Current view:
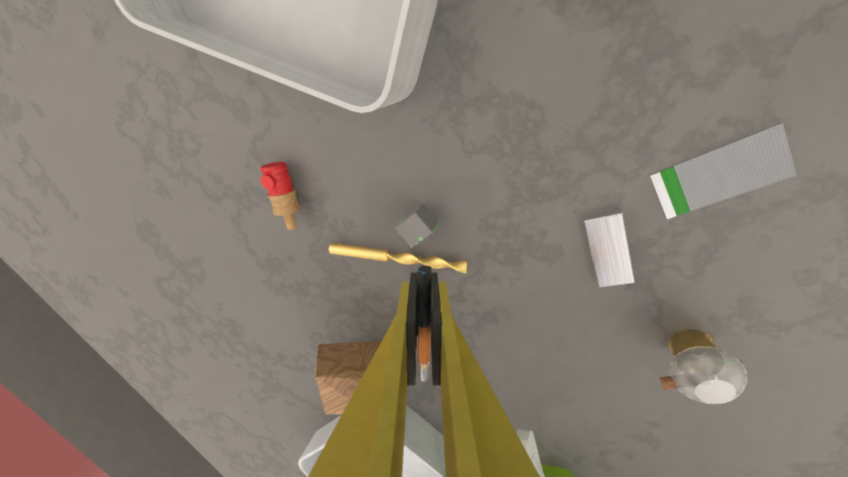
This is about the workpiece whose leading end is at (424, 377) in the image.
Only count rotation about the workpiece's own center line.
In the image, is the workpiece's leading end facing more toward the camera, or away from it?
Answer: away
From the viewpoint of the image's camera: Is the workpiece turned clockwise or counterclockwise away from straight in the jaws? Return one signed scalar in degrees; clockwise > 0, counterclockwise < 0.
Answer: 16.8
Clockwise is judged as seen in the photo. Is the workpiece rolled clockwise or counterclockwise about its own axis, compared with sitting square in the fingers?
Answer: clockwise
